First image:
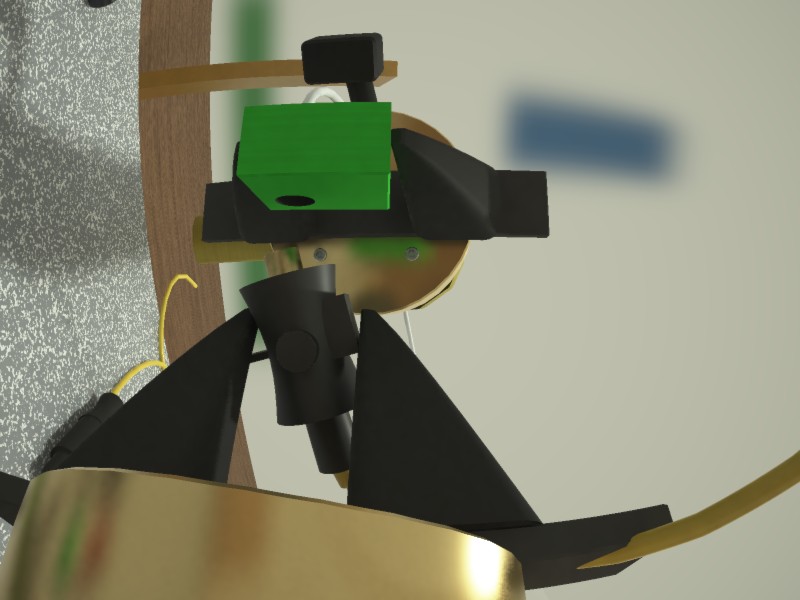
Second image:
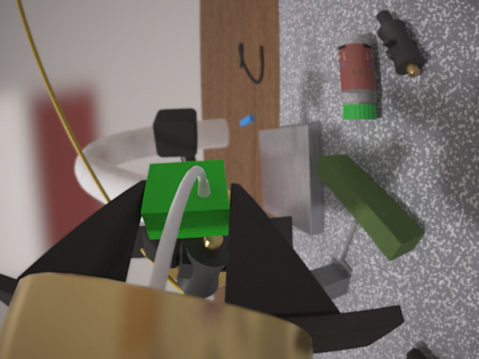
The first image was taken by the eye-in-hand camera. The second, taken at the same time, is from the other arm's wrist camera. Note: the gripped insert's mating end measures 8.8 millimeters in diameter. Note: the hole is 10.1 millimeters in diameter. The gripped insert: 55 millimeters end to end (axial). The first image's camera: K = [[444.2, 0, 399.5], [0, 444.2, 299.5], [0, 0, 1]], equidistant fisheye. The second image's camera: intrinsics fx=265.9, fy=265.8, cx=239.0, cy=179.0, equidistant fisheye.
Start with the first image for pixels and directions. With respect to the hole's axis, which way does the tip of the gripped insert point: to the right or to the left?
Left
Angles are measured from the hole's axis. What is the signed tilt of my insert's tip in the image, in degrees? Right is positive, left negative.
-16.3°
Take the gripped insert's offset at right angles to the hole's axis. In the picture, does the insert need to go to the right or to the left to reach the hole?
It needs to go to the right.
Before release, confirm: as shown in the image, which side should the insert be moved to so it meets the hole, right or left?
Right
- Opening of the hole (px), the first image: [295, 201]
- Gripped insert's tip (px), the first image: [280, 252]
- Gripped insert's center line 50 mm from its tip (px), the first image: [336, 446]
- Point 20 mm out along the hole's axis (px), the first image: [291, 281]
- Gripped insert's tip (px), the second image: [214, 237]
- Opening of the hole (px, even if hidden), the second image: [206, 220]
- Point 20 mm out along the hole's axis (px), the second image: [208, 246]
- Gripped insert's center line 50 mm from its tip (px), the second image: [194, 288]
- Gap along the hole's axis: 12.9 mm
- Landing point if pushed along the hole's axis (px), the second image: [213, 220]
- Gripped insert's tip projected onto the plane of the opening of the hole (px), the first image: [283, 201]
